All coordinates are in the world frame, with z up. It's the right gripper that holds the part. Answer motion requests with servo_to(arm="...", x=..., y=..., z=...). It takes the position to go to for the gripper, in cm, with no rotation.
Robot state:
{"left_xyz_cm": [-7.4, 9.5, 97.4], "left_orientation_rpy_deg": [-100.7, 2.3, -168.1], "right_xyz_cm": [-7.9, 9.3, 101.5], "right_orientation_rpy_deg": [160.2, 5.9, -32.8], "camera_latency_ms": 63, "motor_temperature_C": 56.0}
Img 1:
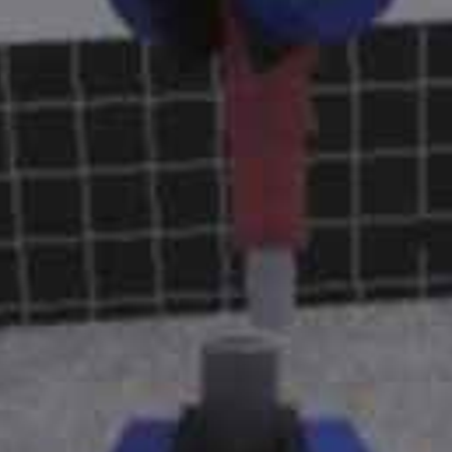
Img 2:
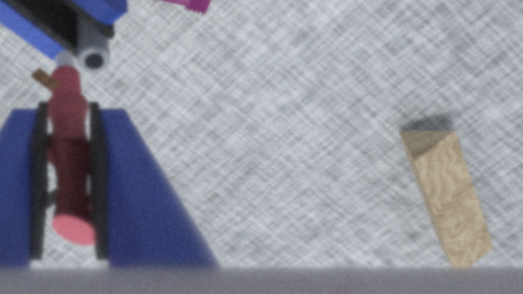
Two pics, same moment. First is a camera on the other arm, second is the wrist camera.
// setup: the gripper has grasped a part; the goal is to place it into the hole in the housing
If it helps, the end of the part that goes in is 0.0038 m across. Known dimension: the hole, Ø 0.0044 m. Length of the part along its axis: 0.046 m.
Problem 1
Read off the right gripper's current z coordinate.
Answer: 101.5
